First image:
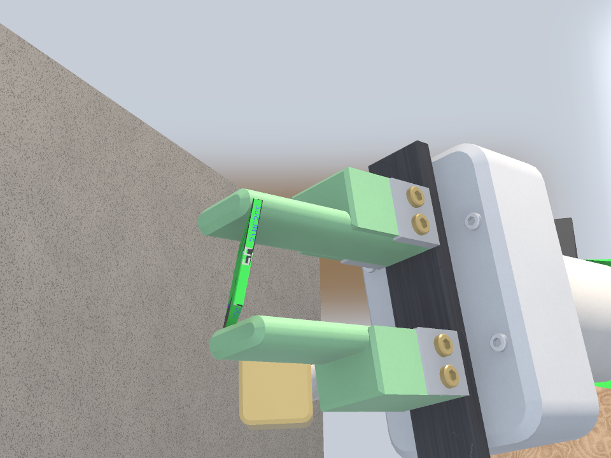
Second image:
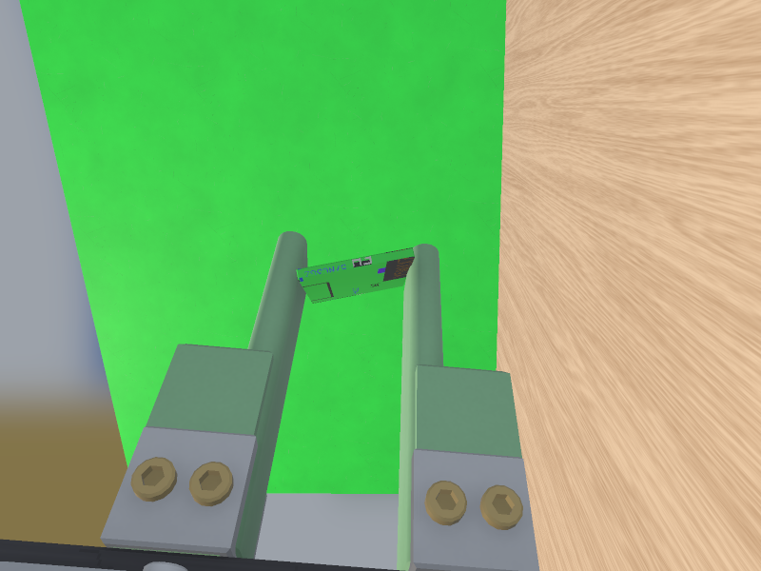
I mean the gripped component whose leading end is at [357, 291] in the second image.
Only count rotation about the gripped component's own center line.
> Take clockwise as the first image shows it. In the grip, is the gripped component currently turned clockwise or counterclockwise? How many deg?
16° clockwise
